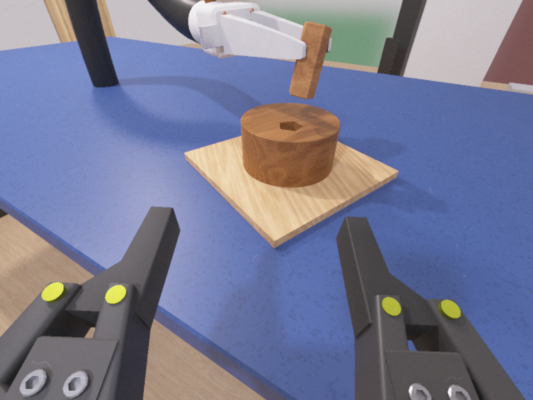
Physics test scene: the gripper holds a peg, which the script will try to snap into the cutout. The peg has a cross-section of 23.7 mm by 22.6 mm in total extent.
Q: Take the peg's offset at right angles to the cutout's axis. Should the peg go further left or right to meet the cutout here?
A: left
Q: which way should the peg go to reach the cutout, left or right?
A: left
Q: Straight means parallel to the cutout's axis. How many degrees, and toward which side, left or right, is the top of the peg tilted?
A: 9 degrees, right
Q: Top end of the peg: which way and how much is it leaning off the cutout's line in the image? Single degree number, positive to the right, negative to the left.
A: 9°
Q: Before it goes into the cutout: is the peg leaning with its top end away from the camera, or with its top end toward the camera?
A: away
